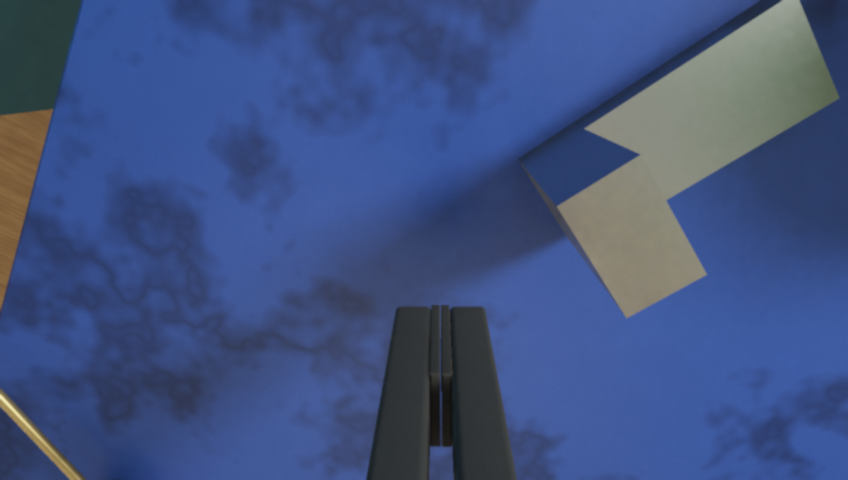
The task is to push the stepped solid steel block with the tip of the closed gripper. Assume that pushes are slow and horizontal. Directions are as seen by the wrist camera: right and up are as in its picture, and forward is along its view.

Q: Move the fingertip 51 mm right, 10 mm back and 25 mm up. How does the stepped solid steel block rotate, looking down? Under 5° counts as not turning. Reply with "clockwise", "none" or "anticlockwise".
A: anticlockwise

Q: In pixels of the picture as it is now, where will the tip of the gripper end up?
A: [637, 249]

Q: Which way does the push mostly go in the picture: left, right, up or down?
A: right

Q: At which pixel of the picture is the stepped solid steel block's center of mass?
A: [641, 163]

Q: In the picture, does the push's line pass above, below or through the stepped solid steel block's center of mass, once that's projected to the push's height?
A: Below it

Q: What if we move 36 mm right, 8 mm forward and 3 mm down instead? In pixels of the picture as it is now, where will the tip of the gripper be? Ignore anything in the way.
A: [558, 340]

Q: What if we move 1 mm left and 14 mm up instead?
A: [438, 284]

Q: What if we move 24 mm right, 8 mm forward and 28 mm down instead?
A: [521, 423]

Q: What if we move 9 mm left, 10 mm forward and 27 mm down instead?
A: [409, 420]

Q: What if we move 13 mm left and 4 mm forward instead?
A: [395, 332]

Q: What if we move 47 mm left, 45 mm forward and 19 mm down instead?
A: [311, 363]

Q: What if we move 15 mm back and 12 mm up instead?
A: [442, 298]
